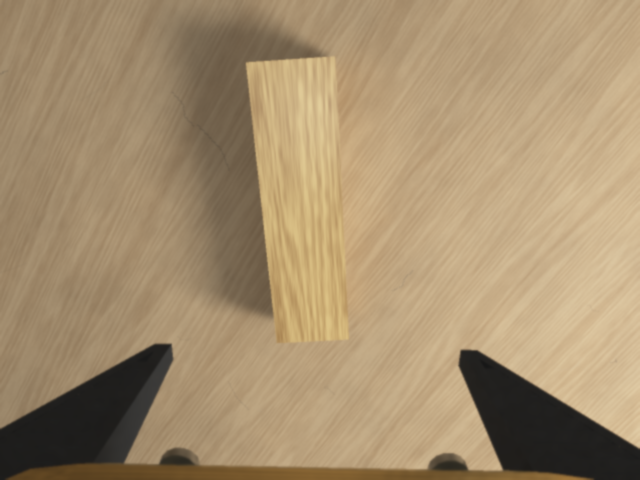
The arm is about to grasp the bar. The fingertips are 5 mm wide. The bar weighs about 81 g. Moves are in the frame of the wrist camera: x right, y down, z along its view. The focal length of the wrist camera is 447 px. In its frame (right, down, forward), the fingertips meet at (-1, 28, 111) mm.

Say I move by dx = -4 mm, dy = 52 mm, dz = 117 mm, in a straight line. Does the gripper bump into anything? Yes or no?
No

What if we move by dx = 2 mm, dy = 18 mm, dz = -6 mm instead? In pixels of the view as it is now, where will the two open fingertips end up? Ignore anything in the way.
(171, 433) and (474, 439)

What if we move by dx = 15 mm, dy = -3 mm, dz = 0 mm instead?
(234, 338) and (521, 343)
